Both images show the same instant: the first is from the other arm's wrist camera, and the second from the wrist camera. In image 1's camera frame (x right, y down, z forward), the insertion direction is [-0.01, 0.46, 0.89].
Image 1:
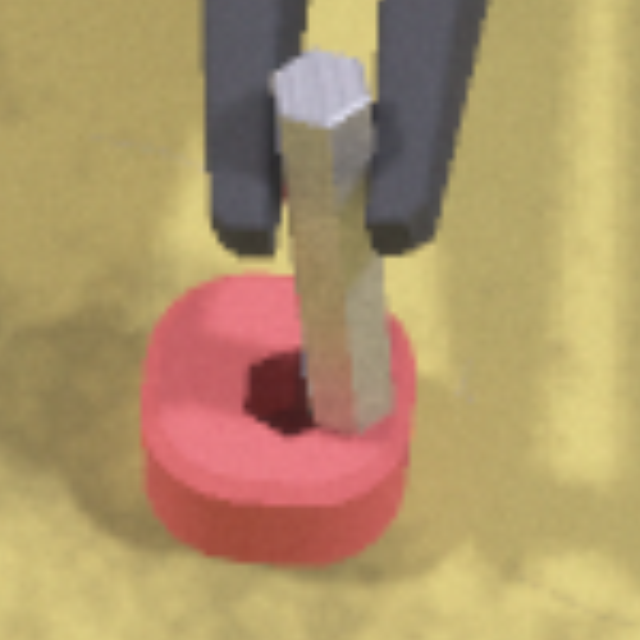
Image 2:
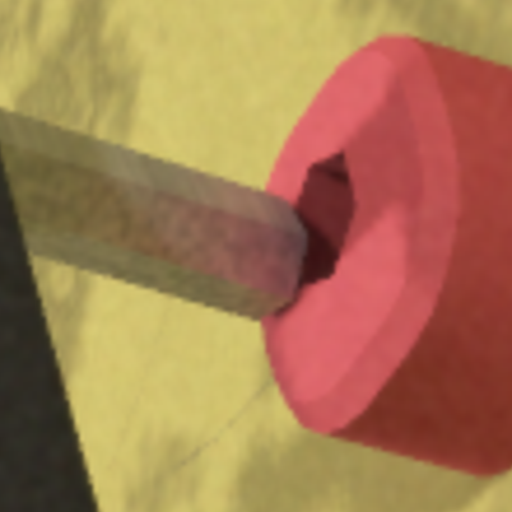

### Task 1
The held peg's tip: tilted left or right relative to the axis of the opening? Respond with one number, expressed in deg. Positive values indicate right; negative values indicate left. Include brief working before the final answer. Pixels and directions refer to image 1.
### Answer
Tip at [350, 399]
30 mm back along its center line: [327, 162]
If it were straight, that would be at [366, 191]
The difference has a component of 40.5 px left
At about 14.01 px/mm, that's 40.5 / 14.01 = 2.9 mm
Its rear end leans asin(2.9 / 30) = 6° that way, so its tip points right
Answer: 6
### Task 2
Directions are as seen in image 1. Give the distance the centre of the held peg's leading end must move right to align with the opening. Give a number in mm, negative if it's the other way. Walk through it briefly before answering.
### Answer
Tip at [350, 399], opening at [292, 392]
Gap along the axis ≈ 0.5 mm
Pushed straight in, it lands at [350, 402]
Its miss has a component of 57.9 px right
Scale that way ≈ 12.56 px/mm
Offset = 57.9 / 12.56 = 4.6 mm
Answer: -4.6
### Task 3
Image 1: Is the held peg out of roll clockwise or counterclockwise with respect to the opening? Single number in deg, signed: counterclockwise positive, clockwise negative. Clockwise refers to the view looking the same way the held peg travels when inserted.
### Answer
13
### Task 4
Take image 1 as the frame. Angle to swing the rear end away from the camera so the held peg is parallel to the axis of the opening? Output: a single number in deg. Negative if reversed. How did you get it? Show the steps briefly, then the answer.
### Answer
If it were straight, the held peg would be seen about 30° from end-on
It's seen about 35° from end-on
Its rear end leans 35 - 30 = 5° away from the camera, so its tip points towards the camera
Answer: -5
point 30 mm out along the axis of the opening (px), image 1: [302, 184]
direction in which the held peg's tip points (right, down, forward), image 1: [0.08, 0.54, 0.84]
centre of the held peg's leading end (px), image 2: [276, 260]
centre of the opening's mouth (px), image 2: [320, 219]
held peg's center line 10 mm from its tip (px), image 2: [136, 217]
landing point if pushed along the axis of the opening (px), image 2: [284, 263]
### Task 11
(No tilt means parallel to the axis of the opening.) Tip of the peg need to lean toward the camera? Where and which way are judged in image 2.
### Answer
Yes
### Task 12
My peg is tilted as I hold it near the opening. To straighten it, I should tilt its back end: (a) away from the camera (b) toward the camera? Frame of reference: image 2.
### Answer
a
